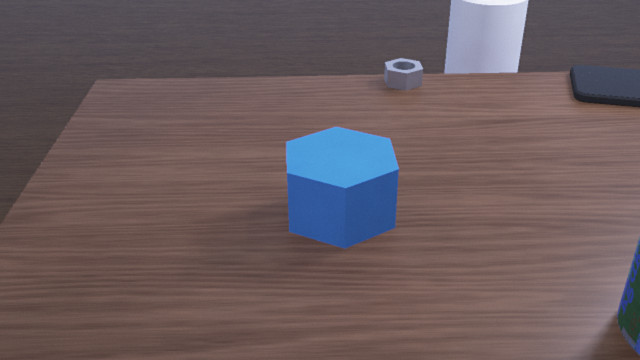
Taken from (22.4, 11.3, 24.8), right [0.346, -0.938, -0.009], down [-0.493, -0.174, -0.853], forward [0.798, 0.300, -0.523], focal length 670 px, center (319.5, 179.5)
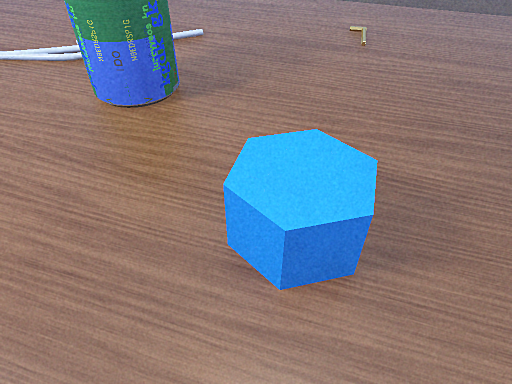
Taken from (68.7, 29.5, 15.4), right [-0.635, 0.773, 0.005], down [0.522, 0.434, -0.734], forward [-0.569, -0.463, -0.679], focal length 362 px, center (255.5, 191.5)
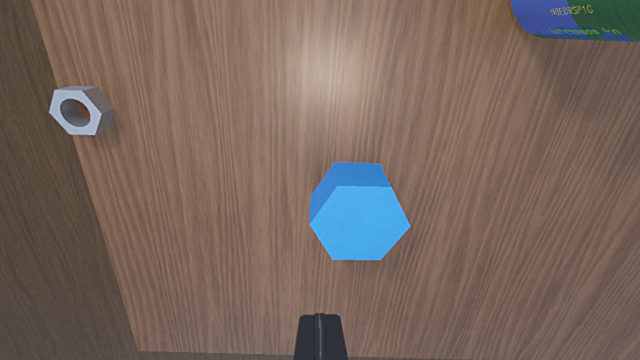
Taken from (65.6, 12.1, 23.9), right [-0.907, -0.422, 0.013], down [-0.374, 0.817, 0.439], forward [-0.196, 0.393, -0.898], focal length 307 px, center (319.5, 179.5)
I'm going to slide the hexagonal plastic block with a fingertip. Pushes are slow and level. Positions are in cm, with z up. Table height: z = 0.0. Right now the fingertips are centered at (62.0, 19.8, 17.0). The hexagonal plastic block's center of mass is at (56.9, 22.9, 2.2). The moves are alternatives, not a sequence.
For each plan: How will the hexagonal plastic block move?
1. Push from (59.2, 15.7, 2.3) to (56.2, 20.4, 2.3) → It slides, and turns clockwise by about 10° (seen from above).
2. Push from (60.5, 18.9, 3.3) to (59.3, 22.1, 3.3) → It slides, and turns counterclockwise by about 15° (seen from above).
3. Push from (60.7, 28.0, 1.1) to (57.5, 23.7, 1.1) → It slides along with almost no turn.
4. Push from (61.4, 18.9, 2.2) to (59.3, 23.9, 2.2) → It slides, and turns counterclockwise by about 30° (seen from above).
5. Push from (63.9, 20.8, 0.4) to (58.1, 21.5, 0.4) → It slides, and turns clockwise by about 20° (seen from above).
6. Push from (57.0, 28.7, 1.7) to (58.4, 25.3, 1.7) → It slides, and turns clockwise by about 15° (seen from above).
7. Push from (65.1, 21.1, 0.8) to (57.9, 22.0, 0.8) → It slides, and turns clockwise by about 15° (seen from above).
